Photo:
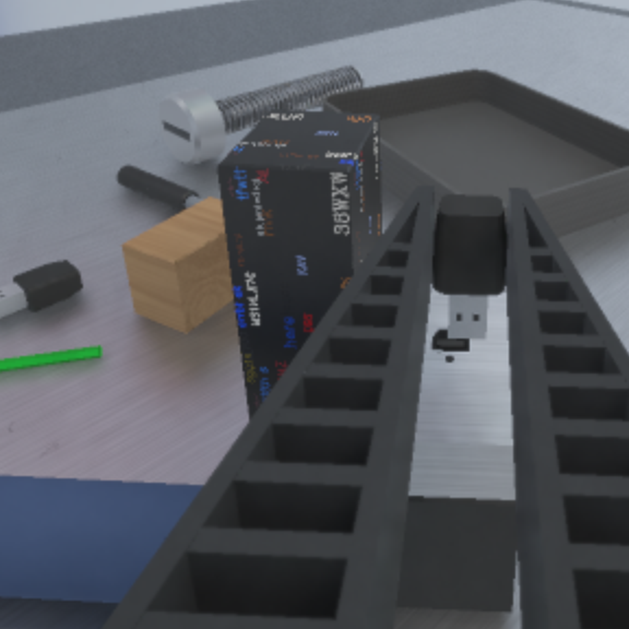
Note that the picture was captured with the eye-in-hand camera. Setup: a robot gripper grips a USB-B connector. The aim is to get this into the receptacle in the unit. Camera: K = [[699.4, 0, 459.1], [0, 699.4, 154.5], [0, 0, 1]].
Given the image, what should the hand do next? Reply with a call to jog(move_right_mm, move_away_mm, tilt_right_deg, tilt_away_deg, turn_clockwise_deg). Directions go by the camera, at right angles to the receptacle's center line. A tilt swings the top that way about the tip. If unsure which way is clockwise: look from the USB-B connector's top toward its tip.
jog(-3.6, 9.7, 0, 0, 0)

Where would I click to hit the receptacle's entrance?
(450, 340)

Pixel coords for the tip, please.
(467, 328)

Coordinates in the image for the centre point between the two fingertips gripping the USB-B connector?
(470, 225)

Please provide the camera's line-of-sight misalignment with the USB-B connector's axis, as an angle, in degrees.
52.5°

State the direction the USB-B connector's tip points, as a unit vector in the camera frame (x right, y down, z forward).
[-0.02, 0.92, 0.40]

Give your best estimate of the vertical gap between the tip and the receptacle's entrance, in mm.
11 mm

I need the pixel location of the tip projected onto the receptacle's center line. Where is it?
(451, 301)

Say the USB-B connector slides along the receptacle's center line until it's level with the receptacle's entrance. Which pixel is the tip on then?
(466, 368)

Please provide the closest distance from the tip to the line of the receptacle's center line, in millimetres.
10 mm
